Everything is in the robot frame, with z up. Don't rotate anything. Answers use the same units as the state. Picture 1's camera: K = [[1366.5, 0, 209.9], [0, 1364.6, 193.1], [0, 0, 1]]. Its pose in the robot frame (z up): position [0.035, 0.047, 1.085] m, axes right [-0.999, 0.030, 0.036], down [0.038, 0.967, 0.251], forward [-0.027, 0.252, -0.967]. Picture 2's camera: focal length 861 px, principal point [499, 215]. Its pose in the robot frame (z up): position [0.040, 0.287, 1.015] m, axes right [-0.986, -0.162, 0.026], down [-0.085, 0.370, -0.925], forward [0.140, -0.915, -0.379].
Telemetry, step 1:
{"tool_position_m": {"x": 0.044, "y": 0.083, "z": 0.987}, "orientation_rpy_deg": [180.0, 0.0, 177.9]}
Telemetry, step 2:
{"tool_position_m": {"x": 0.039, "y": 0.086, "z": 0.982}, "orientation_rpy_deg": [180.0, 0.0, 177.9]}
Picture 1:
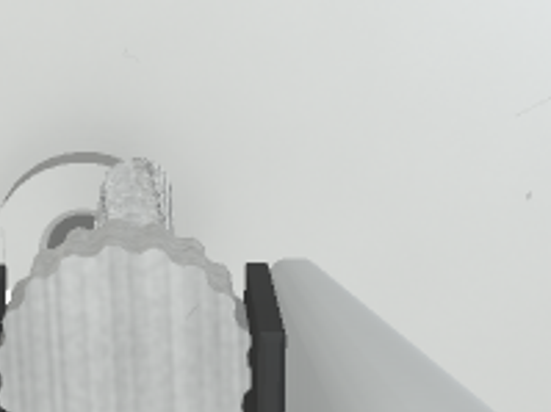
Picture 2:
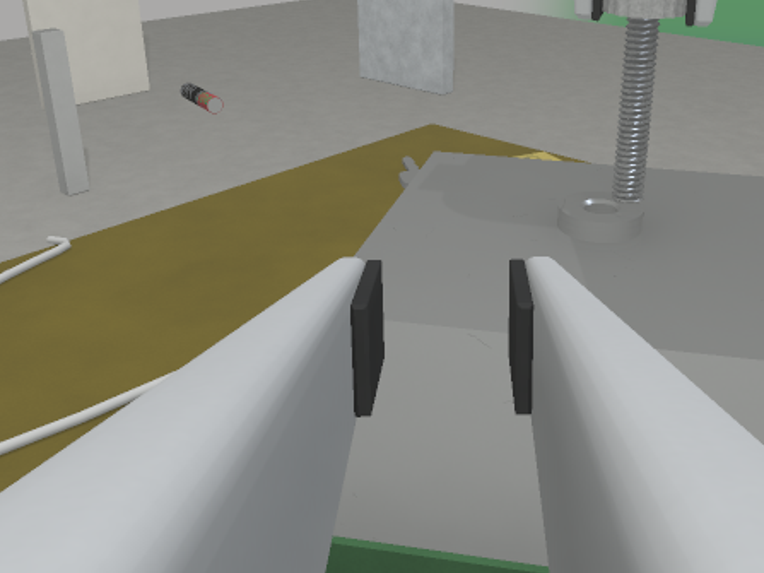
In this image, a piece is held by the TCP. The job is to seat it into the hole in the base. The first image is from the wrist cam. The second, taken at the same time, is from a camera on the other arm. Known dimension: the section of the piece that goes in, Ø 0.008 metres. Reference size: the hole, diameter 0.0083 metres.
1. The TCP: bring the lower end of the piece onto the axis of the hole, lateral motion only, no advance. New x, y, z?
{"x": 0.045, "y": 0.093, "z": 0.982}

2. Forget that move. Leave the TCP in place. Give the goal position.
{"x": 0.039, "y": 0.086, "z": 0.982}

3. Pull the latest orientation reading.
[180.0, 0.0, 177.9]

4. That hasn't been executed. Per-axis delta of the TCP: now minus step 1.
{"x": -0.005, "y": 0.003, "z": -0.005}
